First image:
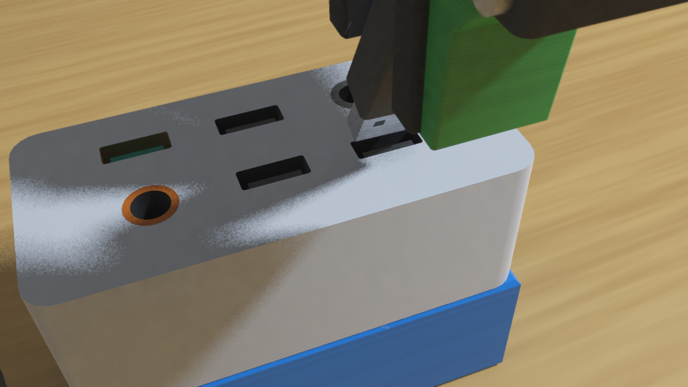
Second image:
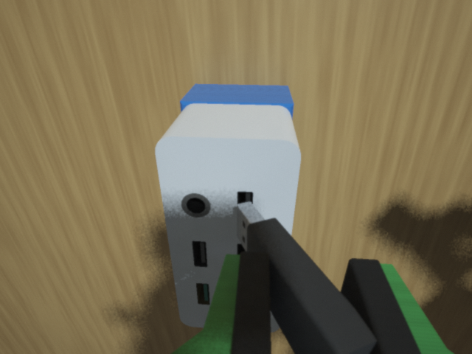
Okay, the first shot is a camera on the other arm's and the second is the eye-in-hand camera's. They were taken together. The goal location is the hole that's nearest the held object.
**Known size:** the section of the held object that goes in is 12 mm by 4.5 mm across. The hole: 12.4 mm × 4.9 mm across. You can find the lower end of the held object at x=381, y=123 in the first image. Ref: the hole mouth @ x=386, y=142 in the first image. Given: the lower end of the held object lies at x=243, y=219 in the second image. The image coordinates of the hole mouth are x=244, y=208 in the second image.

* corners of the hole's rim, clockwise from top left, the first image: x=349, y=142, x=412, y=126, x=423, y=142, x=359, y=159
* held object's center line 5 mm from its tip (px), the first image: x=388, y=110
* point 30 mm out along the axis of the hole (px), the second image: x=237, y=286
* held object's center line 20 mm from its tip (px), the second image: x=274, y=263
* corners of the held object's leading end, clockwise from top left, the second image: x=236, y=203, x=250, y=200, x=249, y=233, x=236, y=236
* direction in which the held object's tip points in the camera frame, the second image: [-0.36, -0.42, 0.83]
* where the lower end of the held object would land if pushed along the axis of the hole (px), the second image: x=244, y=210
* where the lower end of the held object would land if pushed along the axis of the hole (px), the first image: x=381, y=142

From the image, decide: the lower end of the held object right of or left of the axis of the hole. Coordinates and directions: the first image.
left

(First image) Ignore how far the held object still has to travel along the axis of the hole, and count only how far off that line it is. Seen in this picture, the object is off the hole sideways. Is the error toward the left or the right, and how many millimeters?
Toward the left, 1 mm

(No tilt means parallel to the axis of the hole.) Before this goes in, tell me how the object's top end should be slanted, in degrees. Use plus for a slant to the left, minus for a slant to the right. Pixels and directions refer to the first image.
+13°

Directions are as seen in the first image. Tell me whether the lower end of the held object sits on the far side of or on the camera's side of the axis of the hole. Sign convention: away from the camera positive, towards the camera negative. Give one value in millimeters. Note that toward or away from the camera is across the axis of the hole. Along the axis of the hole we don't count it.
0

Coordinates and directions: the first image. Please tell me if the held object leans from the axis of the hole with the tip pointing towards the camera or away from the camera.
away

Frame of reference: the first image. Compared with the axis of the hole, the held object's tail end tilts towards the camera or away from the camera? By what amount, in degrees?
23° towards

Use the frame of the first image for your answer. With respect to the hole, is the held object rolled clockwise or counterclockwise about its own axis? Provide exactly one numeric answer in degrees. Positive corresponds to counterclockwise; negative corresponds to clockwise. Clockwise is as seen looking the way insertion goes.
0

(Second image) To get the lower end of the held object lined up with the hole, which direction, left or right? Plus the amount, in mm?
0 mm
